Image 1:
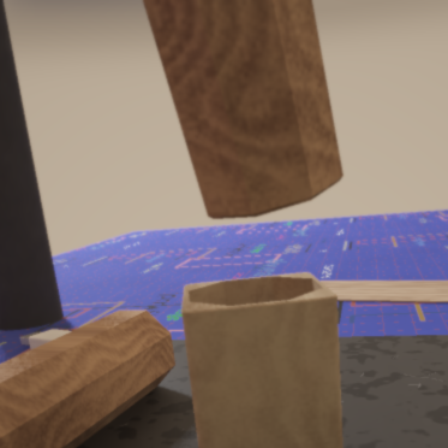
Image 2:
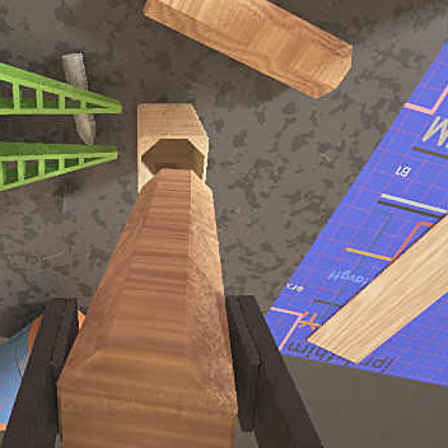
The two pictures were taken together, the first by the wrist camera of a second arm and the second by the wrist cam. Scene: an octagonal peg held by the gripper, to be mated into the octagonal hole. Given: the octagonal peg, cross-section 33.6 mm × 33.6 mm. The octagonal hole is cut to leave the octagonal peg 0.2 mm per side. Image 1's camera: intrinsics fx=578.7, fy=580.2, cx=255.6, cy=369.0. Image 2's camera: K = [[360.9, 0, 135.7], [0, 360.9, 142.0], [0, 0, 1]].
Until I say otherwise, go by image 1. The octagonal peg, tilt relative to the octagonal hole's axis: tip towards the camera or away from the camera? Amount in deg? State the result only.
11° away
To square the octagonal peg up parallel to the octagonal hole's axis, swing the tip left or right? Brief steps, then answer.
Tip at [272, 195]
30 mm back along its center line: [239, 62]
If it were straight, that would be at [262, 60]
The difference has a component of 22.7 px left
At about 4.4 px/mm, that's 22.7 / 4.4 = 5.2 mm
Its tail end leans asin(5.2 / 30) = 10° that way, so its tip points right
Answer: left
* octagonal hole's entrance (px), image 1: [253, 289]
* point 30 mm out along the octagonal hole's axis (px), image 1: [242, 167]
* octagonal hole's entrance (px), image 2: [172, 167]
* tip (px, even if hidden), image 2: [176, 201]
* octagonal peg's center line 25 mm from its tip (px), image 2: [172, 223]
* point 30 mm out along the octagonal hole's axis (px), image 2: [178, 197]
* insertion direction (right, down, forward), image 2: [-0.01, -0.40, 0.92]
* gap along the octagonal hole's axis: 23.1 mm
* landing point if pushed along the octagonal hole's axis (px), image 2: [171, 178]
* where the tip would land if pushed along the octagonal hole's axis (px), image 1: [278, 287]
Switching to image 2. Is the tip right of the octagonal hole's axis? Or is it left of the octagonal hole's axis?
left
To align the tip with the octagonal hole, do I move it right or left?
right
